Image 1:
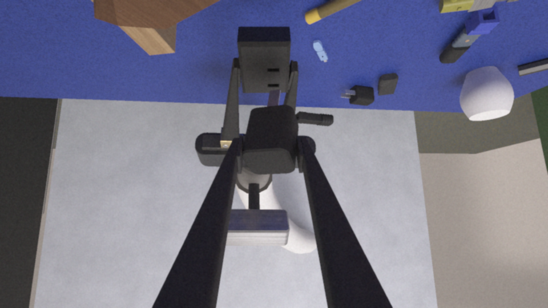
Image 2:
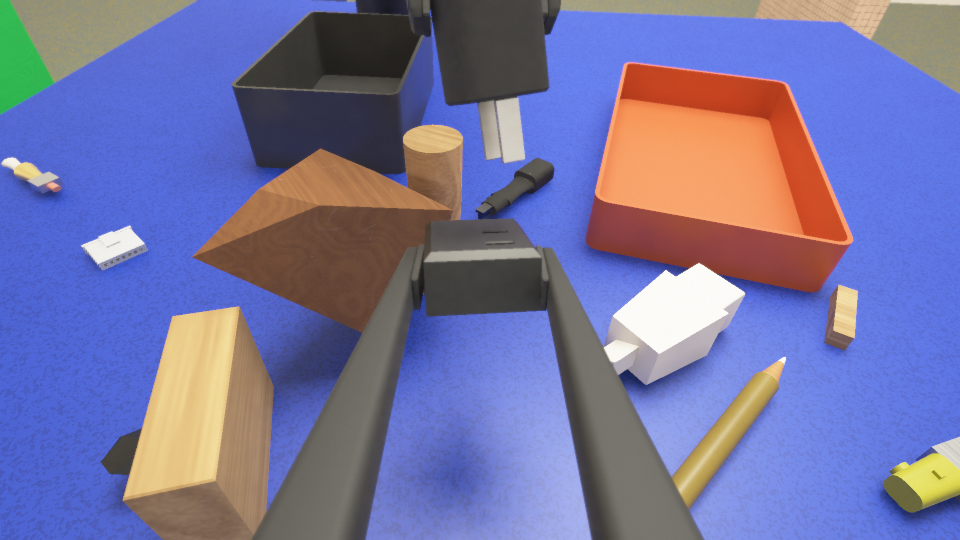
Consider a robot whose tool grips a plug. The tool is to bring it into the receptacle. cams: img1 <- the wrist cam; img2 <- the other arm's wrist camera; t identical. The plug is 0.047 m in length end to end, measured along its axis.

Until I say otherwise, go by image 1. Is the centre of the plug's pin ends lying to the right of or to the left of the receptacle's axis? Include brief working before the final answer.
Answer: Tip at [278, 98], receptacle at [273, 78]
Gap along the axis ≈ 21.5 mm
Pushed straight in, it lands at [277, 74]
Its miss has a component of 4.0 px to the right
Scale that way ≈ 1.55 px/mm
Offset = 4.0 / 1.55 = 2.6 mm
Answer: Right
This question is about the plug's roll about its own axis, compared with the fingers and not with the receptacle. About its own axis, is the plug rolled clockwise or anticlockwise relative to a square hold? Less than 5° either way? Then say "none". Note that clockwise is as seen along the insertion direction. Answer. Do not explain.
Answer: Anticlockwise
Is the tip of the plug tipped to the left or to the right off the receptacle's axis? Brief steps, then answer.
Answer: Tip at [278, 98]
30 mm back along its center line: [272, 137]
If it were straight, that would be at [279, 137]
The difference has a component of 7.3 px to the left
At about 1.85 px/mm, that's 7.3 / 1.85 = 3.9 mm
Its back end leans asin(3.9 / 30) = 7° that way, so its tip points to the right
Answer: Right
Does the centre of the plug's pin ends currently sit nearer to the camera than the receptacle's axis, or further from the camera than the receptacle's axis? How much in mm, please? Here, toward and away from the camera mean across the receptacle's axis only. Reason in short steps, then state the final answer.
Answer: Image 1: tip at [278, 98], receptacle at [273, 78]
Image 2: tip at [504, 160], receptacle at [497, 236]
Let g be the gap along the axis, d the offset away from image 1's camera, and s the offset to the right in image 1
s ≈ 2.6 mm
In image 1 it looks 11.8 mm out along the axis: 0.65 g + 0.76 d - 0.01 s = 11.8
In image 2 it looks 21.5 mm out along the axis: 0.97 g - 0.26 d + 0.04 s = 21.5
Solving: g = 21.3 mm, d = -2.7 mm
Answer: 2.7 mm nearer
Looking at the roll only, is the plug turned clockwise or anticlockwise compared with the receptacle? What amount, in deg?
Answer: 16° anticlockwise
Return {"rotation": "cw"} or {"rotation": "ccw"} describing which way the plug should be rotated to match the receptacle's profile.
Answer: {"rotation": "cw"}
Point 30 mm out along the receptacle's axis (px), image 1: [274, 112]
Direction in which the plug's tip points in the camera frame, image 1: [0.11, -0.82, 0.57]
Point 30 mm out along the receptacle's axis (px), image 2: [496, 129]
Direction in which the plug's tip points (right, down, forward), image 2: [0.15, 0.93, 0.33]
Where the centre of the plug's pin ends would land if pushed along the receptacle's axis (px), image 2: [504, 234]
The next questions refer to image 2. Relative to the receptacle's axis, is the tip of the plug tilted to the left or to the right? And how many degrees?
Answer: 7° right
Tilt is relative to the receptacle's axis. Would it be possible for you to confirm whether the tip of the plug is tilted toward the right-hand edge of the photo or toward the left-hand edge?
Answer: It is tilted toward the right-hand edge.
